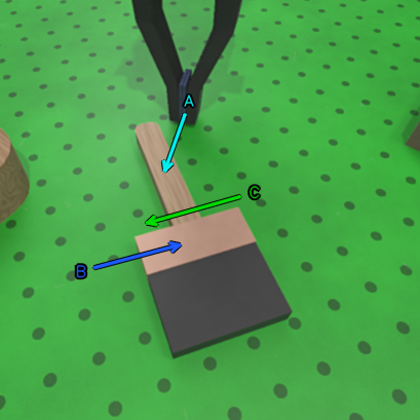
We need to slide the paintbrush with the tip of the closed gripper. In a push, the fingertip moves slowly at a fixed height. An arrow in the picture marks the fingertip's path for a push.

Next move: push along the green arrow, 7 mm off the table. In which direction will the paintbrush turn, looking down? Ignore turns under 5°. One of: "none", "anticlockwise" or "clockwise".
anticlockwise
